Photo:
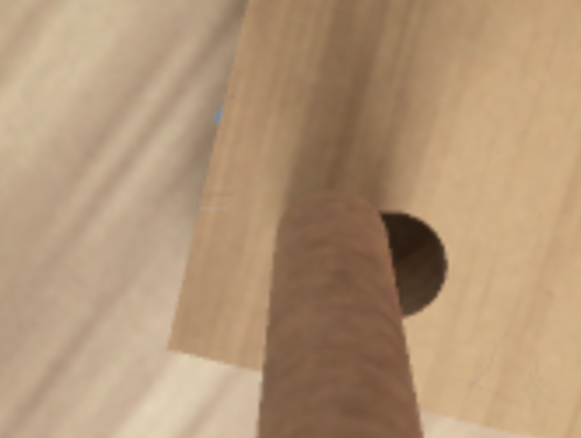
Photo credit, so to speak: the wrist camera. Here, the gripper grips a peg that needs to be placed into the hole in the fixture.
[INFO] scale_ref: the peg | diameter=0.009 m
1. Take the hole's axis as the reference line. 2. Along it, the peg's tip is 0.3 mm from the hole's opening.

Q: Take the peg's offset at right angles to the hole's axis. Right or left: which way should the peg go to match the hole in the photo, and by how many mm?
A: Right, 4.7 mm

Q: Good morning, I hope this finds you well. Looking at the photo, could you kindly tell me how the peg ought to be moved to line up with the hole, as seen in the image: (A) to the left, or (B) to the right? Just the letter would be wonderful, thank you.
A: B

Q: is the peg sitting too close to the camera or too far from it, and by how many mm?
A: too close to the camera, 2.1 mm

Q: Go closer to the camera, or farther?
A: Farther.

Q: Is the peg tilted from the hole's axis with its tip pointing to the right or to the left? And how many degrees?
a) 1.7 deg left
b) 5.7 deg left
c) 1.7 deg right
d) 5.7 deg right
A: a

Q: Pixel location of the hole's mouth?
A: [389, 266]

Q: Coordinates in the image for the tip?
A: [331, 243]

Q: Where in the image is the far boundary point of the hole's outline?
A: [390, 319]

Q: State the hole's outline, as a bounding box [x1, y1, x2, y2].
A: [332, 211, 446, 319]

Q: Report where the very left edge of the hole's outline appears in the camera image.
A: [332, 266]

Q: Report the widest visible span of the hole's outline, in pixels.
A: 115

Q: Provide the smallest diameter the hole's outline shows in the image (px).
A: 108

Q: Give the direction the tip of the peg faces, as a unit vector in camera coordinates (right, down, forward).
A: [-0.01, -0.29, 0.96]

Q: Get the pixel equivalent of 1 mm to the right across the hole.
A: 12.4

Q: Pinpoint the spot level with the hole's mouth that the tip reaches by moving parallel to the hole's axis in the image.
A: [331, 242]
